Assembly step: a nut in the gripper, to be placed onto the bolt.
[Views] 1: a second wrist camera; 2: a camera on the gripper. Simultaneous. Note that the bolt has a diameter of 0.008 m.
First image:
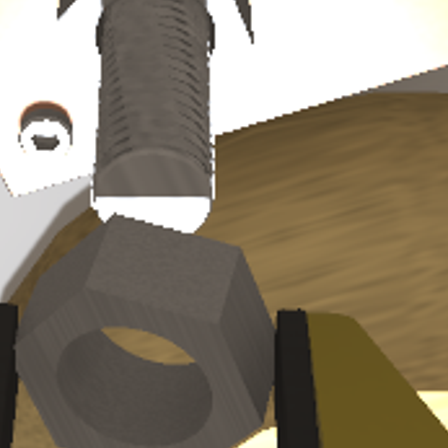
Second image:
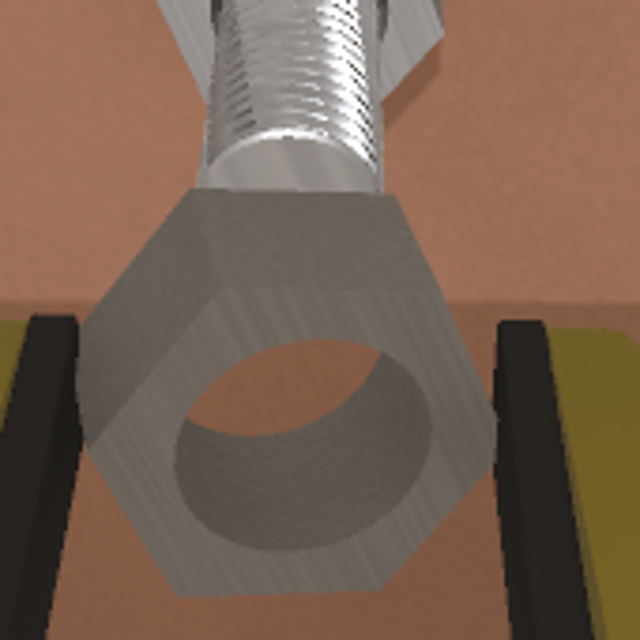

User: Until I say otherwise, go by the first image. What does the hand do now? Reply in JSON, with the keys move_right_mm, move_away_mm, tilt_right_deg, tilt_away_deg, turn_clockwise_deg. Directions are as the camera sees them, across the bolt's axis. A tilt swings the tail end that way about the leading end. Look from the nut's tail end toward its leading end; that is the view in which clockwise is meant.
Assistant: {"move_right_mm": -0.6, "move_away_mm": -0.4, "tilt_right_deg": 13, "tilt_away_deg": -1, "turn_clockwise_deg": 0}
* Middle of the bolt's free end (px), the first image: (153, 200)
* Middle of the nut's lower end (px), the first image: (161, 307)
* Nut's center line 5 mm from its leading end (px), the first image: (141, 366)
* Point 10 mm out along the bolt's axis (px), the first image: (151, 306)
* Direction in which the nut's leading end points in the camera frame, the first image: [0.23, -0.54, 0.81]
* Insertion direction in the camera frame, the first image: [0.02, -0.55, 0.83]
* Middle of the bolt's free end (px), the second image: (289, 212)
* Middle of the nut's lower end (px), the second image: (268, 338)
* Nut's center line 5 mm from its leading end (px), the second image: (294, 417)
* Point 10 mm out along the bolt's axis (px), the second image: (283, 352)
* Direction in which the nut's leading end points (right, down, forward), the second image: [-0.23, -0.50, 0.83]
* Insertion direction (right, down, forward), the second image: [-0.01, -0.52, 0.85]
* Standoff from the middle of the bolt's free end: 10 mm
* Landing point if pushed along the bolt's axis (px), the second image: (276, 204)
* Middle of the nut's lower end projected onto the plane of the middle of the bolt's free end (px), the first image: (161, 205)
